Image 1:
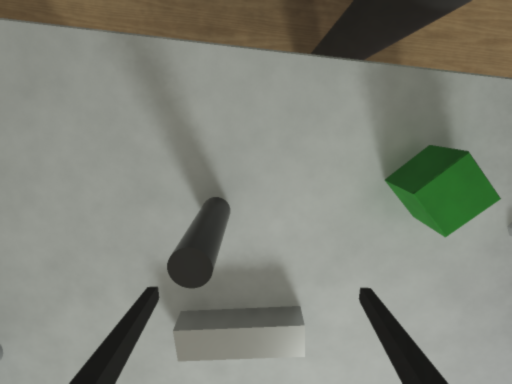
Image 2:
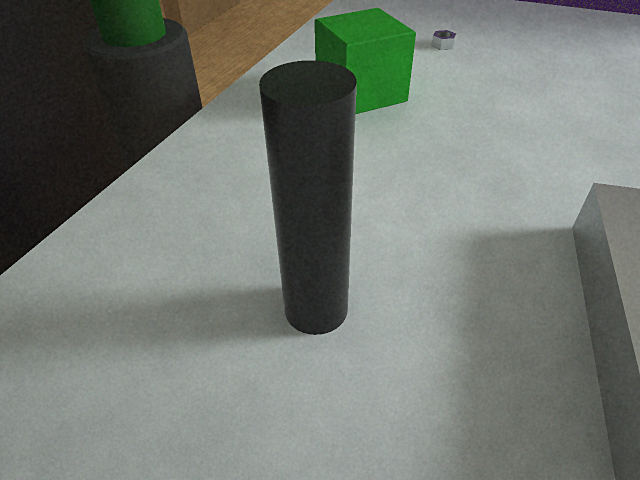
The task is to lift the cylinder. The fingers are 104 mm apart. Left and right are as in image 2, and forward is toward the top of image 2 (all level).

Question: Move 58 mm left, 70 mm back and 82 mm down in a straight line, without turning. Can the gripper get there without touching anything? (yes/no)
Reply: yes
